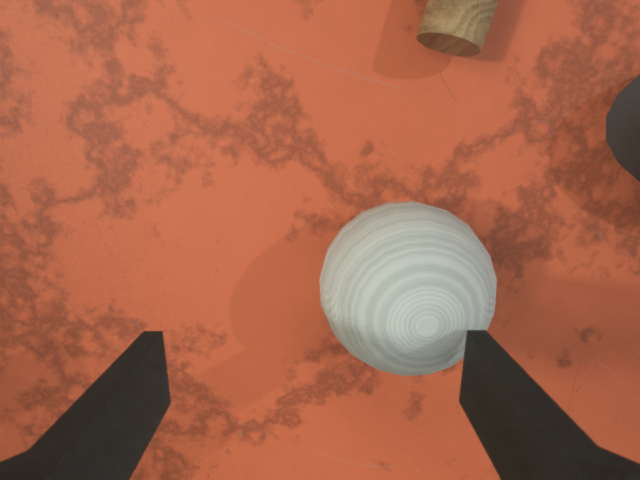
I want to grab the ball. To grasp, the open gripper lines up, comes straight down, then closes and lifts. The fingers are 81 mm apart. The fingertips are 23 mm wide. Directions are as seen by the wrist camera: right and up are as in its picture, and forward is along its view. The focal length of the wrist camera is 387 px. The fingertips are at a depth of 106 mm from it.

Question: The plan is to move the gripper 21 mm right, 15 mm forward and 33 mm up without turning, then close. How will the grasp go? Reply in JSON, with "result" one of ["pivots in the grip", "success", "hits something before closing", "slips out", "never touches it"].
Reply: {"result": "success"}
